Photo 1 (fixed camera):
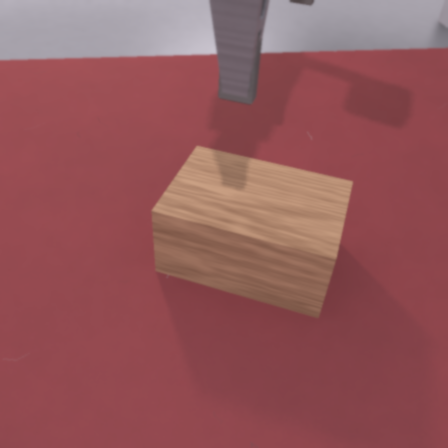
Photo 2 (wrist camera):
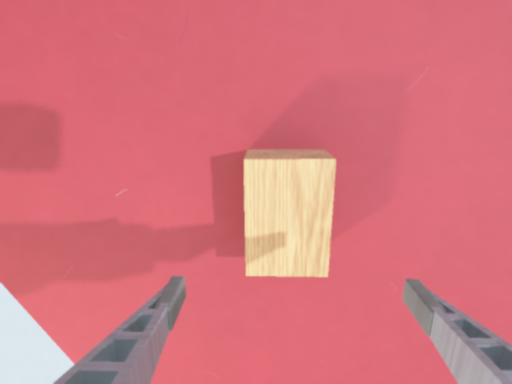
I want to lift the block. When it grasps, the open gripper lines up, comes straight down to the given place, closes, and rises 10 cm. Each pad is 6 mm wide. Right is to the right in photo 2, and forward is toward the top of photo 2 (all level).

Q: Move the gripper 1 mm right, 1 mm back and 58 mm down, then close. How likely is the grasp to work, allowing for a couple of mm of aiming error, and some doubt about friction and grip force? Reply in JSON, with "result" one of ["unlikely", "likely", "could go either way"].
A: {"result": "unlikely"}

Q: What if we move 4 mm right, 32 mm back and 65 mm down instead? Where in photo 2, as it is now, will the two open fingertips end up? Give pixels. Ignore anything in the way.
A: (222, 269) and (355, 270)

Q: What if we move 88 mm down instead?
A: (220, 208) and (344, 208)

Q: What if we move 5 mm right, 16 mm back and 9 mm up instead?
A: (195, 338) and (420, 342)
